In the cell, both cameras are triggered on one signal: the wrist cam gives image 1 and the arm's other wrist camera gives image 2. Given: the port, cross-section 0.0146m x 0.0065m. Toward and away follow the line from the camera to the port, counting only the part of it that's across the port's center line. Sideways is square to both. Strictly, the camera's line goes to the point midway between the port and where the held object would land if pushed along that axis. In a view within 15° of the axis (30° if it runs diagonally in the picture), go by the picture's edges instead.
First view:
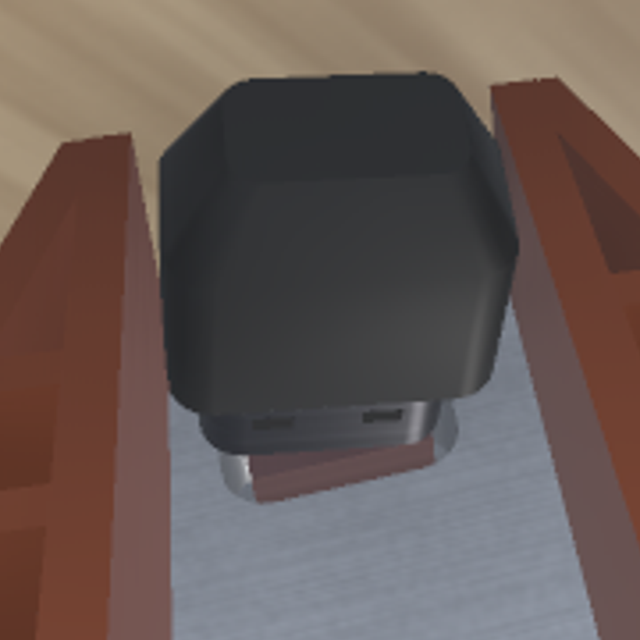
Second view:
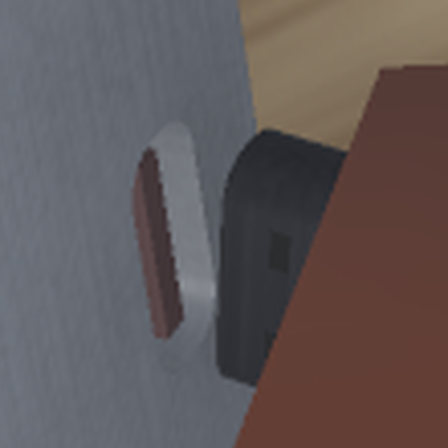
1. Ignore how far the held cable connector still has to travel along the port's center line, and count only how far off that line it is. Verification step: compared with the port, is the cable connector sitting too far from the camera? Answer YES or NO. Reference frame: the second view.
NO

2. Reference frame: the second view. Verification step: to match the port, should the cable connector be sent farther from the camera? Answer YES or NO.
YES

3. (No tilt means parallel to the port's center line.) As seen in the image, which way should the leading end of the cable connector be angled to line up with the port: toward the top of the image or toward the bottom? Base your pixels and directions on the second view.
bottom

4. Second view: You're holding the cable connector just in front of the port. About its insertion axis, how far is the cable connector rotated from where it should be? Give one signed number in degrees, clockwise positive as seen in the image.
+5°

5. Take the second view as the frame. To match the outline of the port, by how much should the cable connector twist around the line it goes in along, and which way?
Anticlockwise, 5°.

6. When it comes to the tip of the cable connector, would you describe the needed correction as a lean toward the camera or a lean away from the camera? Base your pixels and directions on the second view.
Away

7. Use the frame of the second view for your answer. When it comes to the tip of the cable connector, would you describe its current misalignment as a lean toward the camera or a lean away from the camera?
Toward

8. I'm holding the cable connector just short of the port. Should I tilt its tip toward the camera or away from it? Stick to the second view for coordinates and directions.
Away from the camera.
